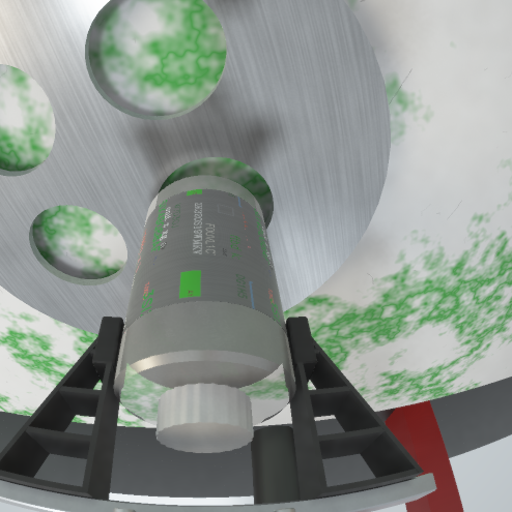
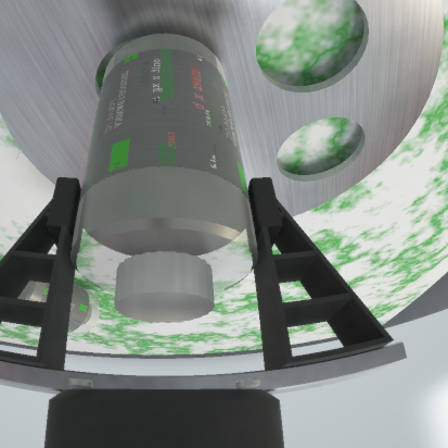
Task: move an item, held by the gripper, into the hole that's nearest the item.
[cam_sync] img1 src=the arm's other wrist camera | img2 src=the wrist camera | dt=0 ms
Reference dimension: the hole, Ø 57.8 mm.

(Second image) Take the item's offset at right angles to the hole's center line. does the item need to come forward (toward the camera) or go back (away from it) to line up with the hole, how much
back, 5 mm
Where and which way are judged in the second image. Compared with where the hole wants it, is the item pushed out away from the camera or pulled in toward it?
Pulled in
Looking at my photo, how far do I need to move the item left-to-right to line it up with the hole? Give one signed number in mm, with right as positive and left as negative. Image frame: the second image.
-5 mm
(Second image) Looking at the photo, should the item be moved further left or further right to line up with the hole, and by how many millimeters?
Further left, 5 mm
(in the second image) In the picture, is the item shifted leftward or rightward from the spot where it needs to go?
It's shifted rightward.
